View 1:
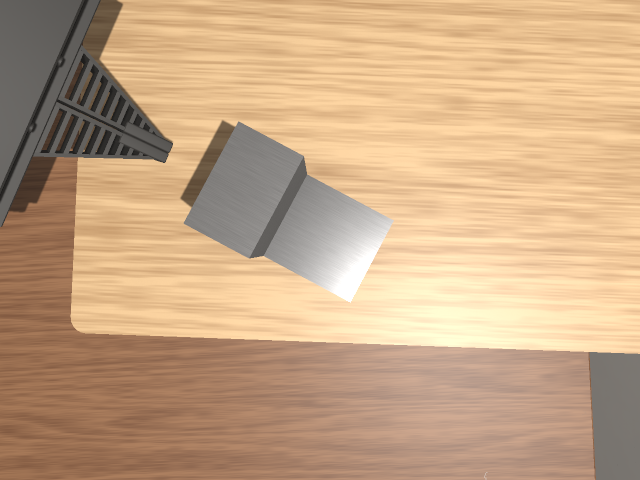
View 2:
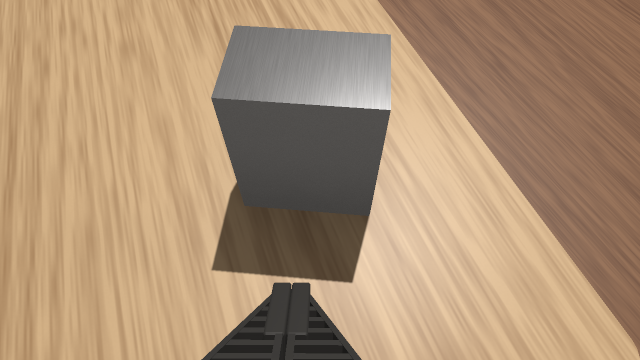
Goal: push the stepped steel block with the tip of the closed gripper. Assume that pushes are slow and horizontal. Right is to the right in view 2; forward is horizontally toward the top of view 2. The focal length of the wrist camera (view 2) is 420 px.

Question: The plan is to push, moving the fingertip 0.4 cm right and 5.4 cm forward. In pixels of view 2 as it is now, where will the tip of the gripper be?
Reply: (307, 177)

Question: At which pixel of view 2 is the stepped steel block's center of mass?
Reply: (312, 116)

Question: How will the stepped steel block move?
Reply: It slides along with almost no turn.
